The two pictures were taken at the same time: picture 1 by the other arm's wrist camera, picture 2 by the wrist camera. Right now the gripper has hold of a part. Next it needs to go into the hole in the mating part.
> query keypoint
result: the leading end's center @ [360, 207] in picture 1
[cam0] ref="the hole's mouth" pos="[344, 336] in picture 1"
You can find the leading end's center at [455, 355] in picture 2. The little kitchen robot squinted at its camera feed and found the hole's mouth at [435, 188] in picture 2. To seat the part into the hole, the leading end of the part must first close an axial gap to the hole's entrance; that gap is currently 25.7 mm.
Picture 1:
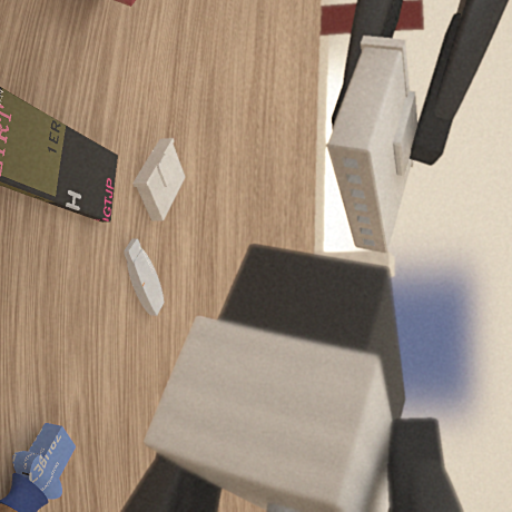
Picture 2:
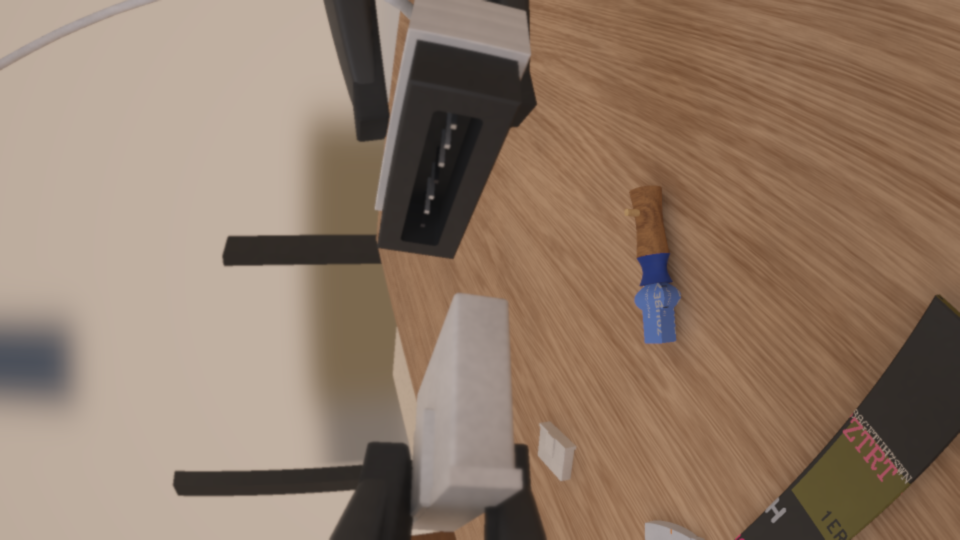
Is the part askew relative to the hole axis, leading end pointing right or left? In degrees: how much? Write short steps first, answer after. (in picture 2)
Leading end at [455, 355]
20 mm back along its center line: [452, 490]
If it were straight, that would be at [451, 493]
The difference has a component of 0.2 px right
At about 7.64 px/mm, that's 0.2 / 7.64 = 0.0 mm
Its tail end leans asin(0.0 / 20) = 0° that way
So: 0 degrees

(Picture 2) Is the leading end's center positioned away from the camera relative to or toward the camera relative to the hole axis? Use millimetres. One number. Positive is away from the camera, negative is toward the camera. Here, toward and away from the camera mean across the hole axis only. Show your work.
Picture 2: leading end at [455, 355], hole at [435, 188]
Picture 1: leading end at [360, 207], hole at [344, 336]
Let g be the gap along the axis, d the offset away from picture 2's camera, and s the offset to the right in picture 2
s ≈ 4.2 mm
In picture 2 it looks 23.7 mm out along the axis: 0.77 g + 0.64 d - 0.02 s = 23.7
In picture 1 it looks 21.3 mm out along the axis: 0.93 g - 0.37 d - 0.03 s = 21.3
Solving: g = 25.6 mm, d = 6.4 mm
So: 6.4

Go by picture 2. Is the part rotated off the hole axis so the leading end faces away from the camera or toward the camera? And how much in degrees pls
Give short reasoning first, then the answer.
If it were straight, the part would be seen about 69° from end-on
It's seen about 62° from end-on
Its tail end leans 69 - 62 = 7° toward the camera, so its leading end points away from the camera
So: 7 degrees away

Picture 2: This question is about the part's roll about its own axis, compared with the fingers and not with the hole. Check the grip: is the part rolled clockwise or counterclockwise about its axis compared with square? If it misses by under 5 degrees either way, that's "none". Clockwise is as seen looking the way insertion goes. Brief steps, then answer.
Across its leading end, its midline runs from [432, 352] to [477, 358]
Square in the fingers, that would run from [432, 355] to [478, 355]
So it's rolled about 16° clockwise
So: clockwise

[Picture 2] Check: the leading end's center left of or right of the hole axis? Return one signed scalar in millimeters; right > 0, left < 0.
4.2

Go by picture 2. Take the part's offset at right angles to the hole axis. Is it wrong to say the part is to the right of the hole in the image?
No

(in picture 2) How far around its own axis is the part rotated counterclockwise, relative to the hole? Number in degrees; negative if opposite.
1
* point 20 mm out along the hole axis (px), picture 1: [380, 218]
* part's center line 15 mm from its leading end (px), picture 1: [382, 137]
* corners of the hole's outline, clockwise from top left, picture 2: [433, 109], [484, 119], [437, 246], [399, 240]
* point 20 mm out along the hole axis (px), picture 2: [427, 299]
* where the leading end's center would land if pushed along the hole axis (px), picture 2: [459, 214]
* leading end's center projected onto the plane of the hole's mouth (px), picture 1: [314, 345]

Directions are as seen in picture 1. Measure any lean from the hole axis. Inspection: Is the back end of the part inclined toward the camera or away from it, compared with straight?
The back end is inclined 6° toward the camera.

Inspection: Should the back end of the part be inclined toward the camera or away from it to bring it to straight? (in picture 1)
The back end should be inclined 6° away from the camera.

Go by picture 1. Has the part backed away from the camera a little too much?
Yes

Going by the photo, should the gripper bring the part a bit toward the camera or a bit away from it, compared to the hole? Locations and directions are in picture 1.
A bit toward the camera, 6.9 mm.
